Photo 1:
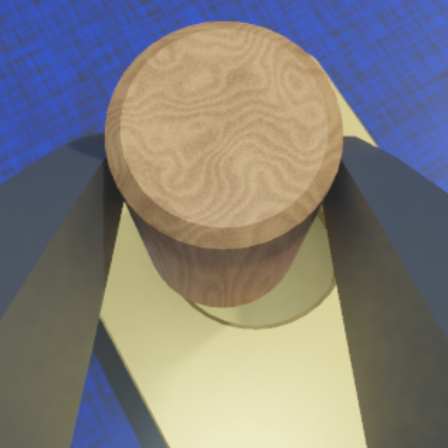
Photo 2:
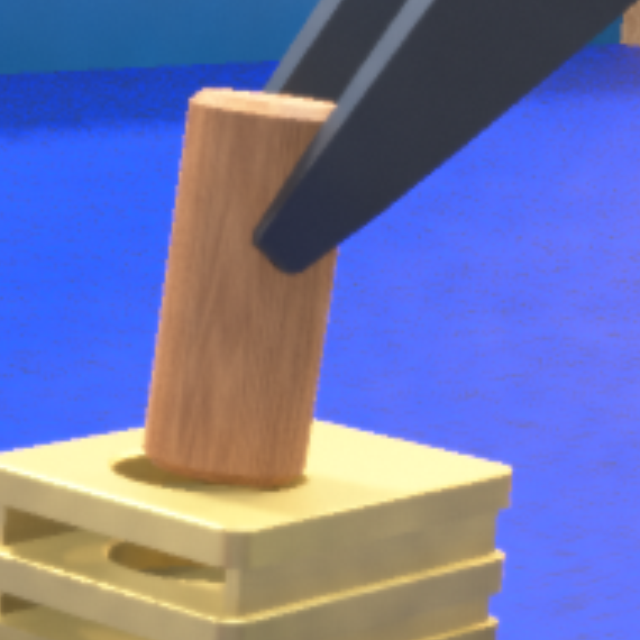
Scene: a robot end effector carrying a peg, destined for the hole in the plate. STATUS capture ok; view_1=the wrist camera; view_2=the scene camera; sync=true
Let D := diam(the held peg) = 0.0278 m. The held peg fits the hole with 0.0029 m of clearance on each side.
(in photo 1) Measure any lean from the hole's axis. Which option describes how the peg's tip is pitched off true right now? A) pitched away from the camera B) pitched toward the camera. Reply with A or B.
A
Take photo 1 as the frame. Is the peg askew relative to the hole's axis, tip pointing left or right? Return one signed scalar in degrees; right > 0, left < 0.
-1
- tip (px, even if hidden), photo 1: (223, 231)
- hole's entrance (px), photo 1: (254, 231)
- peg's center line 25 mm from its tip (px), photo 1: (223, 199)
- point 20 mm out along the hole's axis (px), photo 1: (257, 197)
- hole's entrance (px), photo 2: (209, 468)
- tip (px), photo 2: (221, 470)
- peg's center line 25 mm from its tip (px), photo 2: (242, 323)
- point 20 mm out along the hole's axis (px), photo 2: (217, 353)
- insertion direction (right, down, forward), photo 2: [-0.04, 0.96, 0.29]
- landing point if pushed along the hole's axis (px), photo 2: (221, 476)
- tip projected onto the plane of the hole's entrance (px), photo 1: (223, 233)
